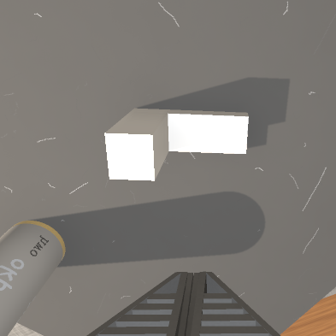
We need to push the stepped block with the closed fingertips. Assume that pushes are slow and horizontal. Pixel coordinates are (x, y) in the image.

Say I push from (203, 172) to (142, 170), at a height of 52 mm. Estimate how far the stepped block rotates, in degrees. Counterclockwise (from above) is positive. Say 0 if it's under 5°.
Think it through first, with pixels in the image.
In the image, it goes mostly left.
The center of mass is at (163, 137). Projected to the push's height, it's at (155, 150).
The push's line passes below the center of mass.
Pushing left, below the center of mass, turns it clockwise.
Answer: -26
